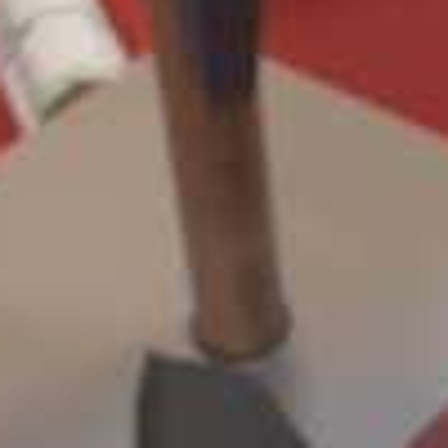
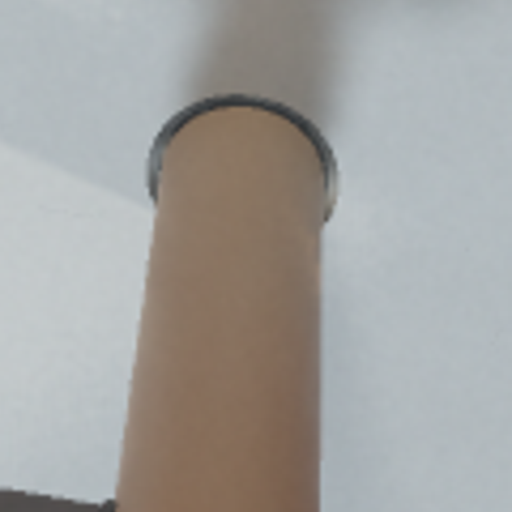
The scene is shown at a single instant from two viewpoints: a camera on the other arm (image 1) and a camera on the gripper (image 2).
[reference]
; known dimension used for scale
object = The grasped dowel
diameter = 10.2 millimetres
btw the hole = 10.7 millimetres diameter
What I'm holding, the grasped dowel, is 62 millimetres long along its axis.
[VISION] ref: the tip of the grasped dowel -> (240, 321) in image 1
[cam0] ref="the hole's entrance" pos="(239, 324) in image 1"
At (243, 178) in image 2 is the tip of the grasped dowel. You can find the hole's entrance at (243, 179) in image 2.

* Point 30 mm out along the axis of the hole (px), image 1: (204, 113)
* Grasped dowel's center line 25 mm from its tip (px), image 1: (218, 152)
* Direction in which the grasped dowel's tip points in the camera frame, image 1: [0.10, 0.75, 0.65]
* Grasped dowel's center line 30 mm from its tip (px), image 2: (223, 438)
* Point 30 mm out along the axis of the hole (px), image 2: (204, 442)
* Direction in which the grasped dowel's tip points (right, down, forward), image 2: [-0.18, -0.54, 0.82]
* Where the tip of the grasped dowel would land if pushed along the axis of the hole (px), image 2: (243, 175)
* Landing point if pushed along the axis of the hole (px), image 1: (241, 323)
